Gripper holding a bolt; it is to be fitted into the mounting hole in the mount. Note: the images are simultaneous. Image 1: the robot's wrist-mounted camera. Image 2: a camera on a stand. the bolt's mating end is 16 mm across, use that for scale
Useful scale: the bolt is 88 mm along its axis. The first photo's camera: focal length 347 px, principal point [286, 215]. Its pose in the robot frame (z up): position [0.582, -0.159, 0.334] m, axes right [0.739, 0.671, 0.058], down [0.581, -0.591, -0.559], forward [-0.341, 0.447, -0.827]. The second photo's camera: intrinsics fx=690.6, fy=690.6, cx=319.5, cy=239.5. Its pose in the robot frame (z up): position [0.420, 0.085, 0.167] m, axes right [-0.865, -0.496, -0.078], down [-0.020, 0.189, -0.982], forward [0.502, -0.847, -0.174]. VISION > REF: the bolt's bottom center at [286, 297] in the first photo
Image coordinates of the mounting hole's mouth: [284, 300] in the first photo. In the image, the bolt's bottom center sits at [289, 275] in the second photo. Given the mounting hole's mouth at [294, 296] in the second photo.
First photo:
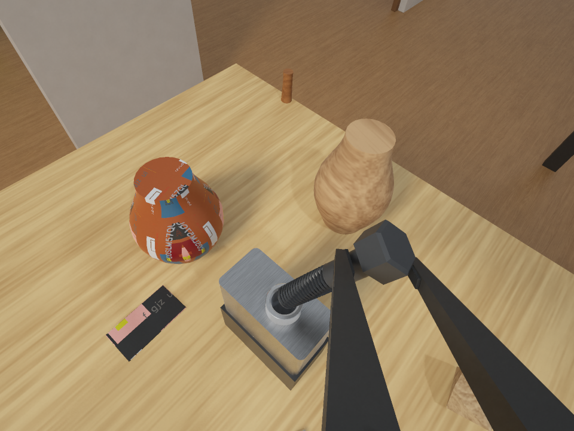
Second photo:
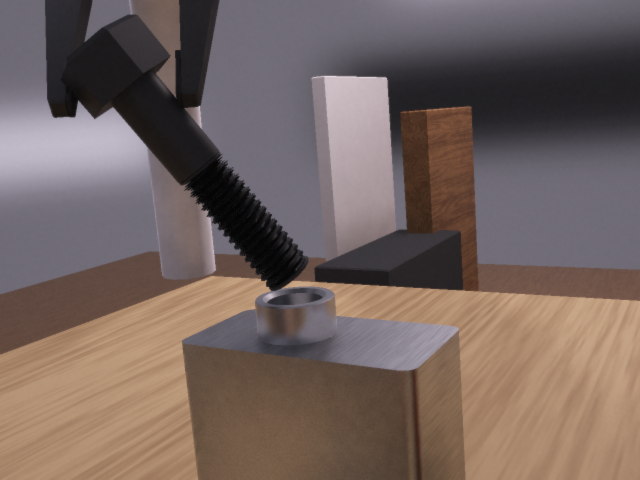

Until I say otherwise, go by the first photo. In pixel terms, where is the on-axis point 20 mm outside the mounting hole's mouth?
[286, 289]

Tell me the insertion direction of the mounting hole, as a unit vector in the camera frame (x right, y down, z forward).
[-0.06, 0.56, 0.83]

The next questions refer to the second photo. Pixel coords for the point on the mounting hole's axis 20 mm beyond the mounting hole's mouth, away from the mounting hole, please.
[289, 233]

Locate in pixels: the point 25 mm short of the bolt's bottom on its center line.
[238, 213]

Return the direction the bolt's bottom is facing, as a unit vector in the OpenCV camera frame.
[0.61, 0.75, 0.24]

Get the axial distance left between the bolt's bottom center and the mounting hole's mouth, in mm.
6.9

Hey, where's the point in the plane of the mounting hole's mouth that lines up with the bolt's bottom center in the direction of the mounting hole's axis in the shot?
[291, 296]

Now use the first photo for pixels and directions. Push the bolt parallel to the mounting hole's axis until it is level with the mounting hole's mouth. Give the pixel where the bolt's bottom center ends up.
[285, 300]

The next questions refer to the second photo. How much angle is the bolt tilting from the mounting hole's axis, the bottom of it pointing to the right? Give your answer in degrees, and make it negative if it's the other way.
34

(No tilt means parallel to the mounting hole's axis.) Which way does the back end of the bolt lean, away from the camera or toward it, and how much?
Toward the camera, 5 degrees.

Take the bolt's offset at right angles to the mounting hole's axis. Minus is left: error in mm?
-0.9 mm

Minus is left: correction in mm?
0.9 mm
